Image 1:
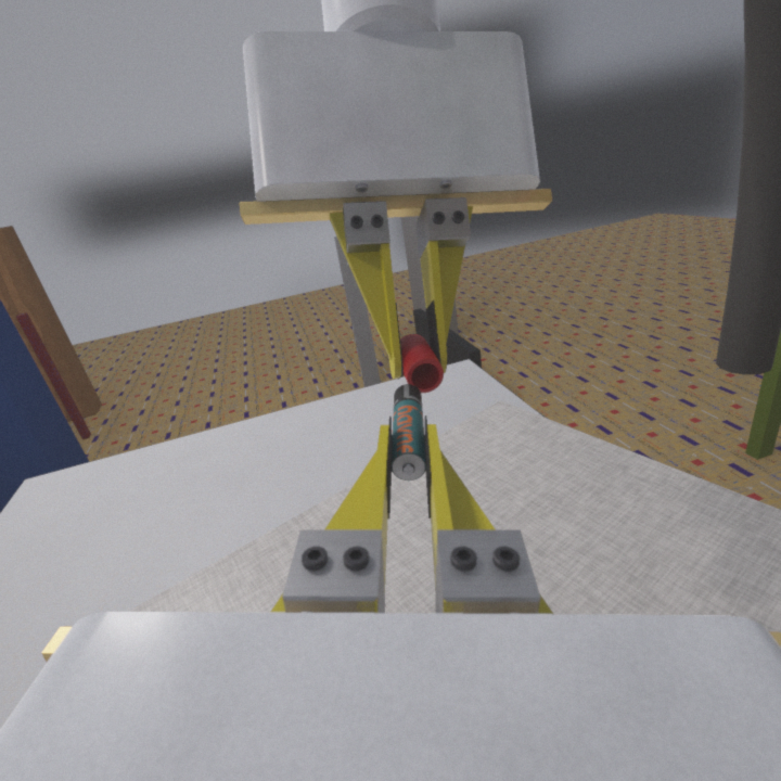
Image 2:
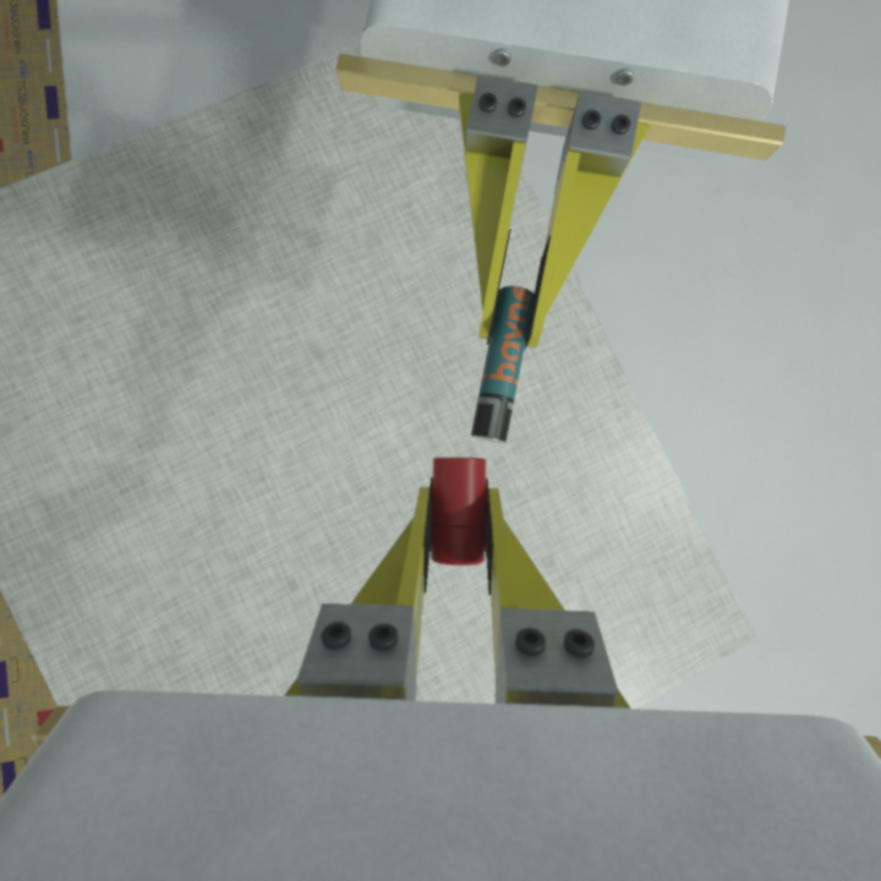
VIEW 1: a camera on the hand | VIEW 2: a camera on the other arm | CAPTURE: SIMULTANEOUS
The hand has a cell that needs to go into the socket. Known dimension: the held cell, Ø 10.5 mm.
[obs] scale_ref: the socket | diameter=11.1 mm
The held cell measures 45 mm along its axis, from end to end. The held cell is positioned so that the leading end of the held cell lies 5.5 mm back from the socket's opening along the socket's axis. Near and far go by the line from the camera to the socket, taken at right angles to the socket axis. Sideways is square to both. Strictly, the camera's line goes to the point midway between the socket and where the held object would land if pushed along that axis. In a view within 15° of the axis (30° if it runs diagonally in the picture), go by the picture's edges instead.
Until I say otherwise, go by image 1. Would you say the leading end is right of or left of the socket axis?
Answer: Left
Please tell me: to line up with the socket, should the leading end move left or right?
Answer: Right
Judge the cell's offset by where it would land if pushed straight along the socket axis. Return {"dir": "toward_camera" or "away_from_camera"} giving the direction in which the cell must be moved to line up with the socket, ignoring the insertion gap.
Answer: {"dir": "toward_camera"}
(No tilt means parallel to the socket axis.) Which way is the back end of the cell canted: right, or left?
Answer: It's canted left.
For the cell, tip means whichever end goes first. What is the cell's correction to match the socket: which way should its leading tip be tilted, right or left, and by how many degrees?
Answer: Left, 10 degrees
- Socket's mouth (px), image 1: (425, 376)
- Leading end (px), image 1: (407, 395)
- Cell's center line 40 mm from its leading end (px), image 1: (408, 459)
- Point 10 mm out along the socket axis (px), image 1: (431, 388)
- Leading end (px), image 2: (488, 439)
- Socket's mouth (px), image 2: (459, 458)
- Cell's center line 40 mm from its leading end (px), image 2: (514, 305)
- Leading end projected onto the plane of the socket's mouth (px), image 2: (487, 459)
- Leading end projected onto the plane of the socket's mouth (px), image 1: (405, 389)
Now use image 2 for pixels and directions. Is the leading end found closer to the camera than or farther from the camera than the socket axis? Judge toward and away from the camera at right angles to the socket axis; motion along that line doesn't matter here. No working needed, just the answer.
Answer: Farther
